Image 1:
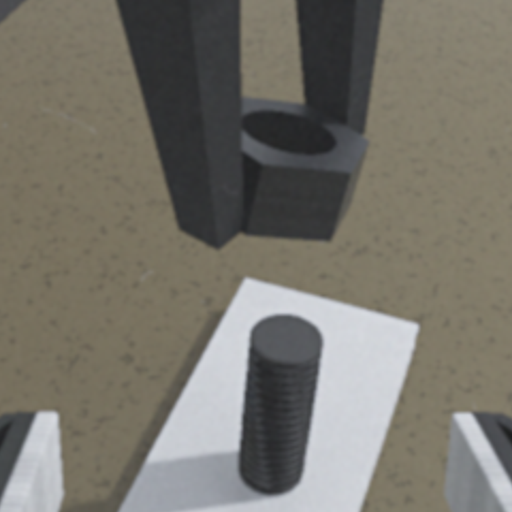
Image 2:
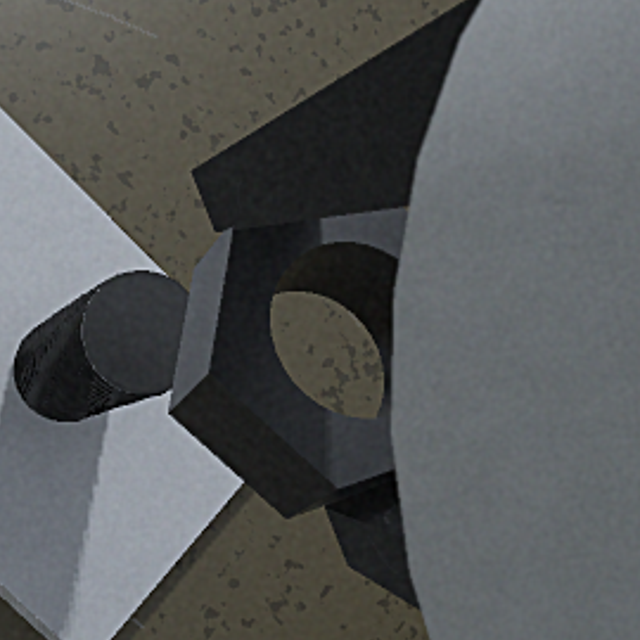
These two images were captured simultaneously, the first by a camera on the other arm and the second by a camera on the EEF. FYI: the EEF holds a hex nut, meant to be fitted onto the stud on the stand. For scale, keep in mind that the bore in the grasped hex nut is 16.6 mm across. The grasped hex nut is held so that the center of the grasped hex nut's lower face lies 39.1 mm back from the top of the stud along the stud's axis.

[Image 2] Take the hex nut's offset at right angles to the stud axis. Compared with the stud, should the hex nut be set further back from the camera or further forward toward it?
Further forward
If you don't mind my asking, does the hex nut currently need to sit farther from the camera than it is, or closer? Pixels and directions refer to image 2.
closer
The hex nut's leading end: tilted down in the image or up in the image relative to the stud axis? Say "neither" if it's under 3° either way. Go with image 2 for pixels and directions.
Down
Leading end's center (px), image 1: (270, 200)
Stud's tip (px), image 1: (286, 336)
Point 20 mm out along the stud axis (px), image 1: (295, 259)
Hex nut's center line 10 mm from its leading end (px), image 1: (283, 150)
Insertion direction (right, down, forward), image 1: [-0.04, 0.66, 0.75]
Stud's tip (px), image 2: (145, 331)
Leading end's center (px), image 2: (305, 371)
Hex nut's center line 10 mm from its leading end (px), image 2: (343, 340)
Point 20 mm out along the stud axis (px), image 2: (197, 306)
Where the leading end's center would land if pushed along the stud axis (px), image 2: (183, 407)
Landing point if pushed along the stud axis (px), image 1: (256, 362)
